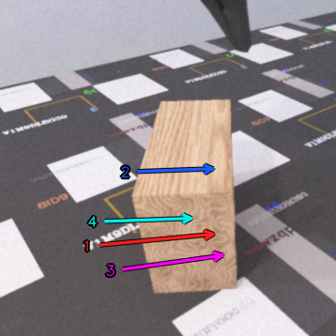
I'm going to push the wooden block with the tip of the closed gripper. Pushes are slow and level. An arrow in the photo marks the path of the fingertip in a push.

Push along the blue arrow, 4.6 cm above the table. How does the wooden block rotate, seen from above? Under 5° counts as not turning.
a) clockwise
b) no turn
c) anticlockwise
a
